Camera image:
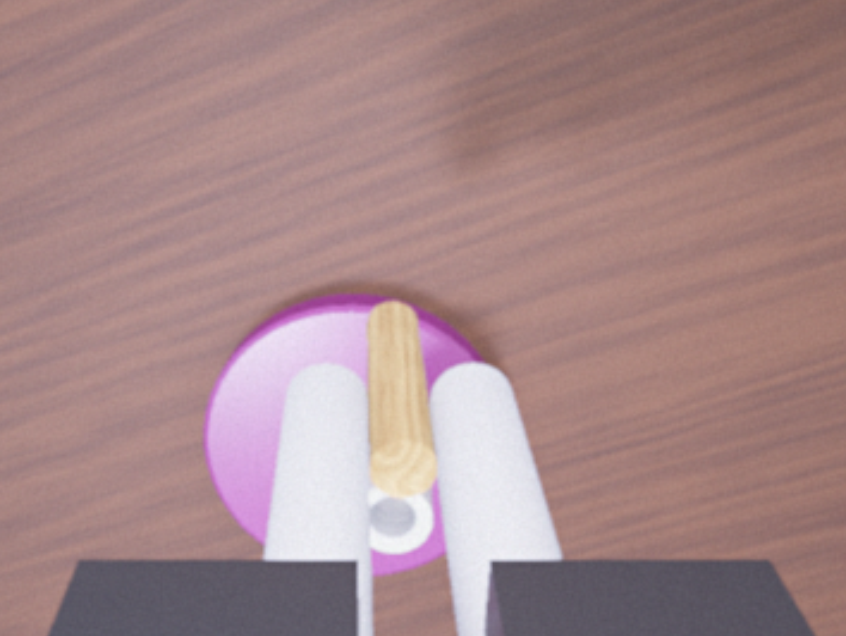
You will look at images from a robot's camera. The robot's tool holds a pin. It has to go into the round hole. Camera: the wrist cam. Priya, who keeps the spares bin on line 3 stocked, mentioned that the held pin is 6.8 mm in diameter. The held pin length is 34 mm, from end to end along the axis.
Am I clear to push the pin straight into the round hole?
No. Tilt the pin's back end 5 degrees left and 4 degrees closer to the camera, pivoting on its tip. Shift the pin 2.5 mm right and 29.9 mm farther from the camera. Then guide it straight in.
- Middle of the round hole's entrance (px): [392, 519]
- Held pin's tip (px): [392, 325]
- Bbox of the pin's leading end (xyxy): [366, 301, 417, 349]
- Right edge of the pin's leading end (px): [418, 327]
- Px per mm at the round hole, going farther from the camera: 6.0
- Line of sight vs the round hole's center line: 32 degrees
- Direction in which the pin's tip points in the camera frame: [0.00, -0.48, 0.88]
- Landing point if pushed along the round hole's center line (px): [392, 322]
